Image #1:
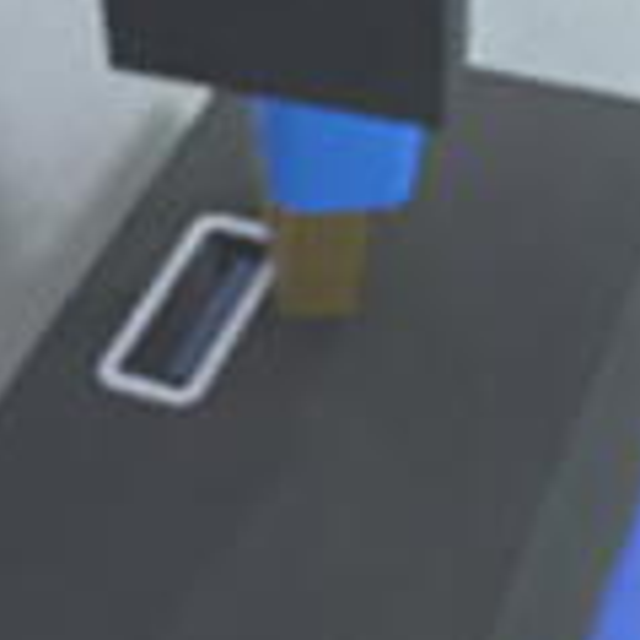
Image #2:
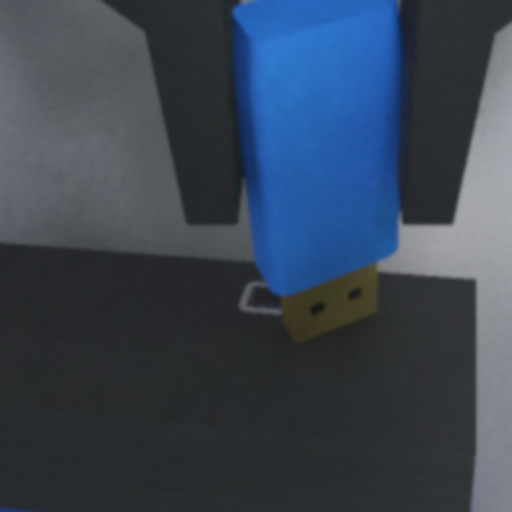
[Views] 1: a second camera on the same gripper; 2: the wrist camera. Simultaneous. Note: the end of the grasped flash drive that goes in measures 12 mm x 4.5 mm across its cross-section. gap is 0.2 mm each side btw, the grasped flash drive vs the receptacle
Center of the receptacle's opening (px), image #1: (197, 305)
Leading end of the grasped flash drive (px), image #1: (302, 239)
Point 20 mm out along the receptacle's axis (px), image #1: (141, 47)
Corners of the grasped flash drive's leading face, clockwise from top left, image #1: (253, 167), (323, 162), (354, 315), (279, 321)
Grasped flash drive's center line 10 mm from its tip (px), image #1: (315, 124)
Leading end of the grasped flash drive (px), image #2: (330, 316)
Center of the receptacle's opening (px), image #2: (292, 299)
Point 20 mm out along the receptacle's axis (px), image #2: (288, 174)
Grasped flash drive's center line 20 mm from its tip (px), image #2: (325, 209)
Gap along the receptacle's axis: 1.2 mm
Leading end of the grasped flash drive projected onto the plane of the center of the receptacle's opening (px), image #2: (330, 323)
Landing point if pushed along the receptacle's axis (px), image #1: (304, 252)
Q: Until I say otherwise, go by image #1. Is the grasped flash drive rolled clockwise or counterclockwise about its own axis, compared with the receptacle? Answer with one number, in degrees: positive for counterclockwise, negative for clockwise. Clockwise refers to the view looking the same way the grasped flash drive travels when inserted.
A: 33
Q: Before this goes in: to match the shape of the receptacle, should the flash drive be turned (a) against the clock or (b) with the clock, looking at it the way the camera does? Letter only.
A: b
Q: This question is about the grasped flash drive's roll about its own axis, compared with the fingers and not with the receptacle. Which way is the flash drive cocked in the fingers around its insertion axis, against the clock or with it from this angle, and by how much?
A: Against the clock, 25°
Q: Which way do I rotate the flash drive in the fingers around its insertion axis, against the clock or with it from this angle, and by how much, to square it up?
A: With the clock, 25°
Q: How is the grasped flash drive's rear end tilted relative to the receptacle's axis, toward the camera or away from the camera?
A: Toward
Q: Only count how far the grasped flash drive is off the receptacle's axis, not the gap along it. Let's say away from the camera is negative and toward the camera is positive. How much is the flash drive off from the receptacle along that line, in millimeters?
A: -2.3 mm
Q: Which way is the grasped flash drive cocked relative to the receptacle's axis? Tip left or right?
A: Left
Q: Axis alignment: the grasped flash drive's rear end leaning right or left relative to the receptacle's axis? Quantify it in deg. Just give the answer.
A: 11° right
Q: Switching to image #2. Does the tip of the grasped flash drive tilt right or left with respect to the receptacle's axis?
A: Right
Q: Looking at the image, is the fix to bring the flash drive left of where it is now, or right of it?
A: The fix is to bring it left.
